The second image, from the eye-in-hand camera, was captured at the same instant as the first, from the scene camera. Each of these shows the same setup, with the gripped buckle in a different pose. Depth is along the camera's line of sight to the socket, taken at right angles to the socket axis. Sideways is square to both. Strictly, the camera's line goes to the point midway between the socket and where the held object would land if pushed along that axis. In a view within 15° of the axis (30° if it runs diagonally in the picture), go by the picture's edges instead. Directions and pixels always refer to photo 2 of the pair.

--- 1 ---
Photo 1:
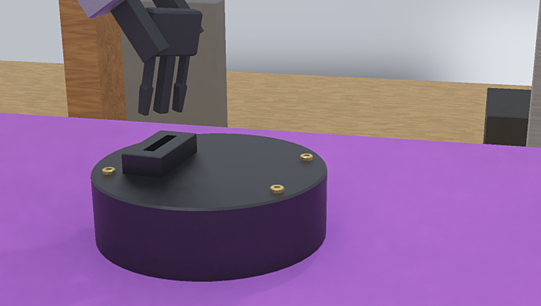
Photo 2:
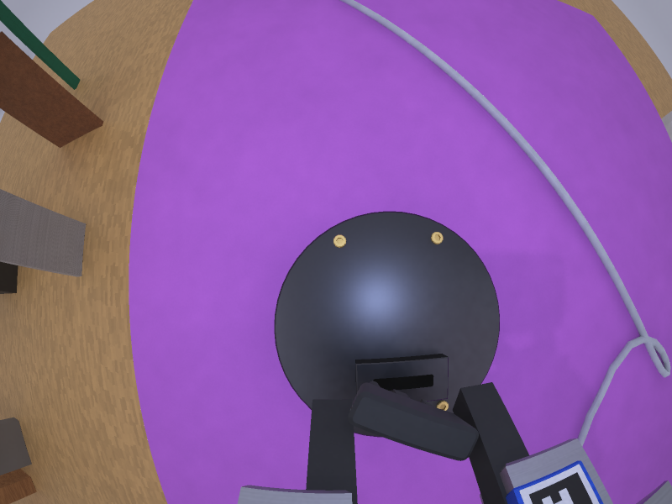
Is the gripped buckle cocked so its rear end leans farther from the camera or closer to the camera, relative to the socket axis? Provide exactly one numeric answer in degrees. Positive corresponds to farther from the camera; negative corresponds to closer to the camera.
-10
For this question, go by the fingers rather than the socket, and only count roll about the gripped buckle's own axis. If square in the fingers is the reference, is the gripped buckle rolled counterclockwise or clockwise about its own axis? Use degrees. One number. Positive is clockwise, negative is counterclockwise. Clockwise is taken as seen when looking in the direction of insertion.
25
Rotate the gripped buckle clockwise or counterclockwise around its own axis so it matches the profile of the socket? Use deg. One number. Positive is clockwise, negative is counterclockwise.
-25
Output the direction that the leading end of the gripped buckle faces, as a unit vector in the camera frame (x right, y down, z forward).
[0.12, 0.34, 0.93]

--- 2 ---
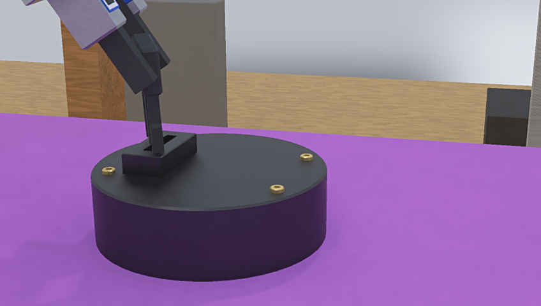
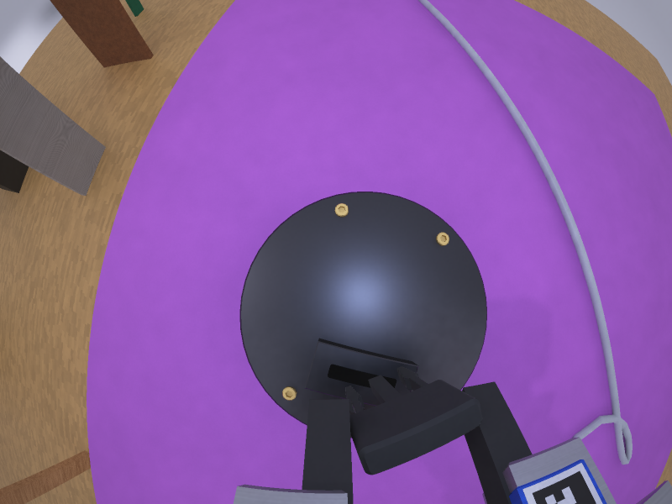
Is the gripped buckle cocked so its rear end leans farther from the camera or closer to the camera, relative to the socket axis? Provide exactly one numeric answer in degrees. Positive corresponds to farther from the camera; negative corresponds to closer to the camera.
4
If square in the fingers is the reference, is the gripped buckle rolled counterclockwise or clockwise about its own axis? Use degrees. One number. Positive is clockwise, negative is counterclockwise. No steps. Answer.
-16
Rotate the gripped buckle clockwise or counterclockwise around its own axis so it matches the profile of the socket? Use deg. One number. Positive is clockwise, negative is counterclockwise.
34
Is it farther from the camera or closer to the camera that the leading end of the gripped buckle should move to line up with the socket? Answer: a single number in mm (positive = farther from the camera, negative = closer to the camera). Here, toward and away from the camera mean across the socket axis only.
-3.2
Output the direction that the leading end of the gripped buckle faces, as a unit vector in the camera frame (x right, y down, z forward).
[-0.10, 0.16, 0.98]

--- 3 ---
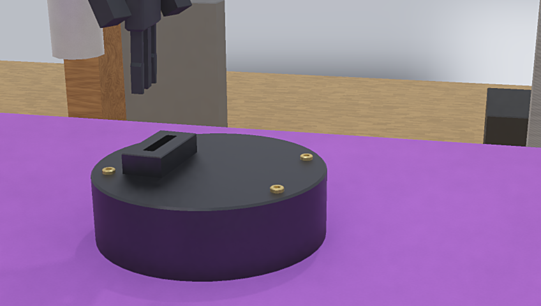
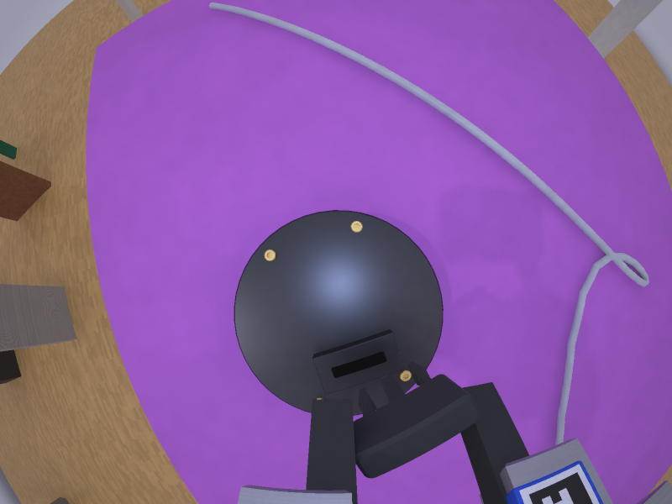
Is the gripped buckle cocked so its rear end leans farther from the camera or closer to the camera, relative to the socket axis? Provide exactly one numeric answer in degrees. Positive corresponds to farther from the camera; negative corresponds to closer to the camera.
-3
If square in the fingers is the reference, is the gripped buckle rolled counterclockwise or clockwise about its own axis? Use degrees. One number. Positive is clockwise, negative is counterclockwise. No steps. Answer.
-27
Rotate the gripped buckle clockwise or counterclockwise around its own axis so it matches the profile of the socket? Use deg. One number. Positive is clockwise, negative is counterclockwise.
10
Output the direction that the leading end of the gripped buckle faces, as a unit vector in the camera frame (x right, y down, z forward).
[0.03, 0.15, 0.99]
